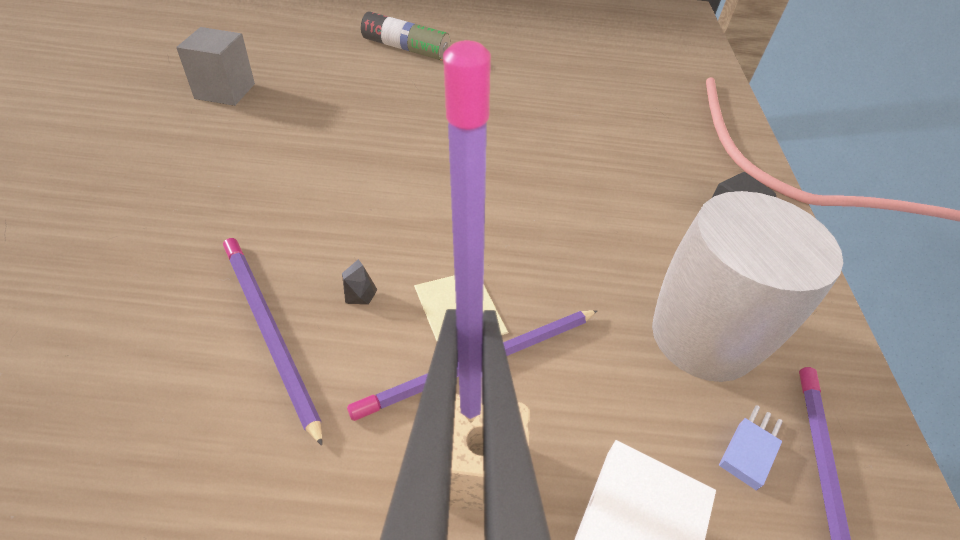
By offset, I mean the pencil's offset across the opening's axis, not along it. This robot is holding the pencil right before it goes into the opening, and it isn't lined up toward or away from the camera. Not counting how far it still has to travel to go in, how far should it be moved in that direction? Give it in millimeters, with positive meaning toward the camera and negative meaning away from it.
-1.0 mm
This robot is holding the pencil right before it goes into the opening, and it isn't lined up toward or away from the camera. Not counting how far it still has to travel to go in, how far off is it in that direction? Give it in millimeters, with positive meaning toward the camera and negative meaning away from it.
+1.0 mm
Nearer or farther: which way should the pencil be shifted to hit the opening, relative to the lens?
Farther
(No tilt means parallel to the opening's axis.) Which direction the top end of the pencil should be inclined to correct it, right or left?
It should be inclined to the right.
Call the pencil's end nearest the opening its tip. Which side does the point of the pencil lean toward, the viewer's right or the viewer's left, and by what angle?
The viewer's right, 4°
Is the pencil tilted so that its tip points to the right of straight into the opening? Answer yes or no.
yes
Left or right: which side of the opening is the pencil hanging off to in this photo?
left
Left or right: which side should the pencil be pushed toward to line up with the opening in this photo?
right
